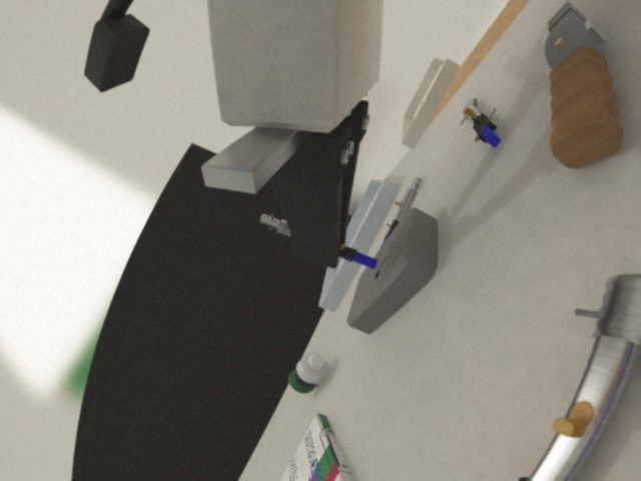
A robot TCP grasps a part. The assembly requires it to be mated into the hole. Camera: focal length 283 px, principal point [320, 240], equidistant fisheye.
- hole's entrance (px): [377, 274]
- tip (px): [375, 264]
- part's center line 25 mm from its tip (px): [333, 248]
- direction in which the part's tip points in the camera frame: [0.93, 0.36, -0.04]
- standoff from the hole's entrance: 2.5 mm
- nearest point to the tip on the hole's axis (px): [373, 273]
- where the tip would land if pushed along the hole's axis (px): [379, 266]
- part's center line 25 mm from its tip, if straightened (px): [335, 244]

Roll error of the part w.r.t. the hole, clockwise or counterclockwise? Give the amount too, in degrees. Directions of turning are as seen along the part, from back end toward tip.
Hard to tell from this view: somewhere between 51° clockwise and 6° counterclockwise. I'd look again from closer, or from another side.

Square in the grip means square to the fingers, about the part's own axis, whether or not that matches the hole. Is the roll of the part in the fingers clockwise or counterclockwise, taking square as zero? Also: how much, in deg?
Can't tell exactly from this view: probably between 35° clockwise and 22° counterclockwise. I'd look again from closer, or from another side.

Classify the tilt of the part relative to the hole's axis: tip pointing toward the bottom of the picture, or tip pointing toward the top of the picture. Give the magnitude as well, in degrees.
4° up

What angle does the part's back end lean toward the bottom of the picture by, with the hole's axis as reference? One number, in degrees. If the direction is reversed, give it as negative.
4

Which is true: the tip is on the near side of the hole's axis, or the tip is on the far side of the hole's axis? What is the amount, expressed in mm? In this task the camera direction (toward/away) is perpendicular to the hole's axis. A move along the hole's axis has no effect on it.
Hard to tell from this view: somewhere between 0.0 mm and 10.0 mm to the far side. I'd look again from closer, or from another side.

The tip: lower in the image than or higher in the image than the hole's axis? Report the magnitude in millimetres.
4.7 mm higher

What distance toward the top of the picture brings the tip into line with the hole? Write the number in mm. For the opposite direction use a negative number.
-4.7

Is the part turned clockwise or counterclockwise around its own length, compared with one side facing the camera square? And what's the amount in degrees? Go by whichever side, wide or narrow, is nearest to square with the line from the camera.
Unclear from this view: somewhere between 22° clockwise and 35° counterclockwise. A closer look or another angle would help.
